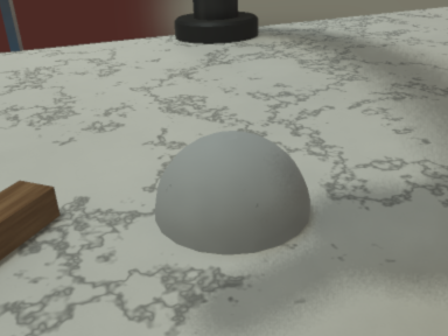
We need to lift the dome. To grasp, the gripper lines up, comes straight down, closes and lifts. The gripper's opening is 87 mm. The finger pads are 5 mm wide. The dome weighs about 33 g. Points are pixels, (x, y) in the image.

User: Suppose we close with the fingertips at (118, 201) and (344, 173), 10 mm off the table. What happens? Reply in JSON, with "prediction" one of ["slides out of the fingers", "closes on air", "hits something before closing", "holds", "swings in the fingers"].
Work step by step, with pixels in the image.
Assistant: Way in: clear.
The fingers overlap it by 20 mm from their tips.
Width at the pads: 55 mm
Once gripped, the pads press on it about 20° from head-on.
Weight: about 33 g
Center of mass: (231, 182), 2 mm horizontally from the middle of where it's gripped
The pads can hold that.
Answer: {"prediction": "holds"}
